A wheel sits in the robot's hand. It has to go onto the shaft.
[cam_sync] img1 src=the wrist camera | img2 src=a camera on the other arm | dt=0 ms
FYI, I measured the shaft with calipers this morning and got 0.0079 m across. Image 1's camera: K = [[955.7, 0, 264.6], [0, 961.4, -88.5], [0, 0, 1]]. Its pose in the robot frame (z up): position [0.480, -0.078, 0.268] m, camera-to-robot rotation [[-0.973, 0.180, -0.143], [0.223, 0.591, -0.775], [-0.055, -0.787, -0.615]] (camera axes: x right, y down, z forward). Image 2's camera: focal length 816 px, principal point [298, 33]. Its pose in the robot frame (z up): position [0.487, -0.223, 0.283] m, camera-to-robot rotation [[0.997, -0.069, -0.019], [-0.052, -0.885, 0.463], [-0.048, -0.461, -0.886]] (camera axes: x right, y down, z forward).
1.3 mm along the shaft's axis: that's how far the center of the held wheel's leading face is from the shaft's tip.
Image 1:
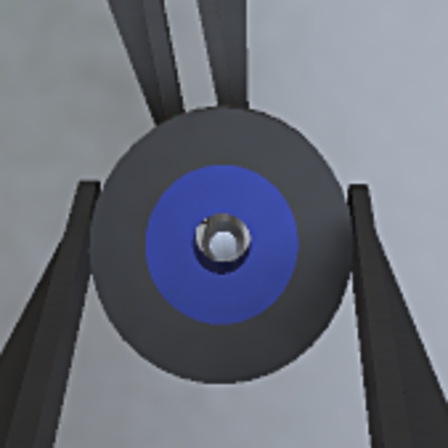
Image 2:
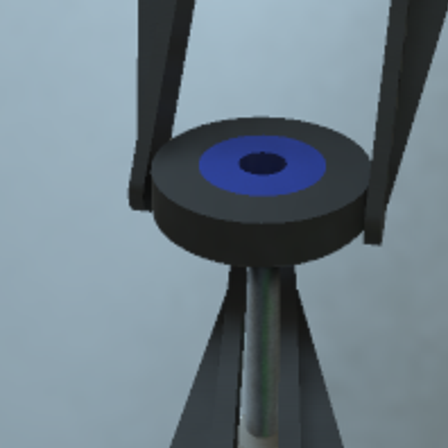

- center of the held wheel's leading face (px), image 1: [223, 232]
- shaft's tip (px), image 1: [223, 245]
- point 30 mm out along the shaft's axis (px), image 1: [218, 284]
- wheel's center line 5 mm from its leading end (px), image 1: [222, 238]
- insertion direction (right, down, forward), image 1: [-0.02, 0.15, 0.99]
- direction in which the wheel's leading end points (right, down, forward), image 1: [-0.01, 0.15, 0.99]
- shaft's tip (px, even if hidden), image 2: [264, 205]
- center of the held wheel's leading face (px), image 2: [261, 205]
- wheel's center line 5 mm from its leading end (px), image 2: [262, 184]
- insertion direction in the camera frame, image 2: [-0.02, 0.94, 0.33]
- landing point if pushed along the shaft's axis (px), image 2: [261, 211]
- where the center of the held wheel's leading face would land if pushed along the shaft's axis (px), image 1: [223, 231]
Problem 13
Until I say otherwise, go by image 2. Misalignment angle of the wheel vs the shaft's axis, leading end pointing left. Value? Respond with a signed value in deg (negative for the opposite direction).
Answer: 0
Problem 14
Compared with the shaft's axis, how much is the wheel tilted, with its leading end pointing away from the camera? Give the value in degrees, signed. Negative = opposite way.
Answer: 0
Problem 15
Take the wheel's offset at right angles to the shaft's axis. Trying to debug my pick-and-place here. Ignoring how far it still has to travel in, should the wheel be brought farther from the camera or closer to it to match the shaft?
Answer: Farther
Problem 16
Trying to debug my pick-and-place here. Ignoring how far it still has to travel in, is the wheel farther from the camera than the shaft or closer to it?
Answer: Closer
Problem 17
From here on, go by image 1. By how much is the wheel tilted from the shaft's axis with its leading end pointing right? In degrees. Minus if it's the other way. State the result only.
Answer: 0
